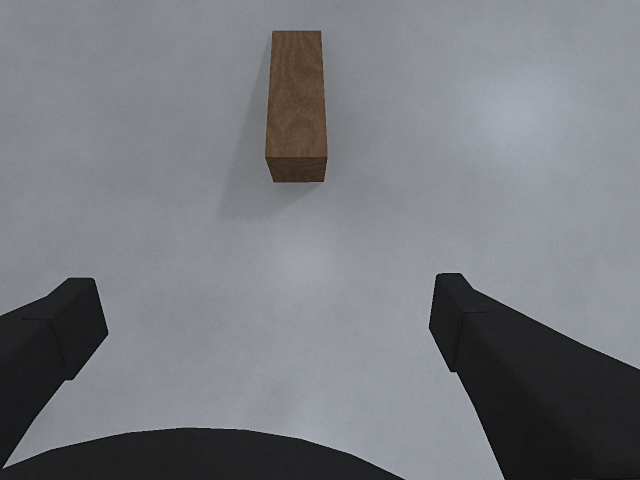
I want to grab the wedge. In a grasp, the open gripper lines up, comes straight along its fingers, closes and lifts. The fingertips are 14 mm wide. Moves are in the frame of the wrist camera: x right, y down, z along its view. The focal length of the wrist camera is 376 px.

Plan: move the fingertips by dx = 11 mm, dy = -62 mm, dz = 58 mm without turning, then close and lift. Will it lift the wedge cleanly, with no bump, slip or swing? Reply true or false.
true

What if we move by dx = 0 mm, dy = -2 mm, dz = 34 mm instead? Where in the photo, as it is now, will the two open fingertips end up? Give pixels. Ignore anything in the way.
[159, 282] and [402, 279]

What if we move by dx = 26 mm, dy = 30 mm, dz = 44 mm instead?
[241, 367] and [465, 363]

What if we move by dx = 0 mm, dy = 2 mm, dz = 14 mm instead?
[130, 305] and [417, 301]

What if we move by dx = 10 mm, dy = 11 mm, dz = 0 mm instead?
[141, 349] and [469, 343]
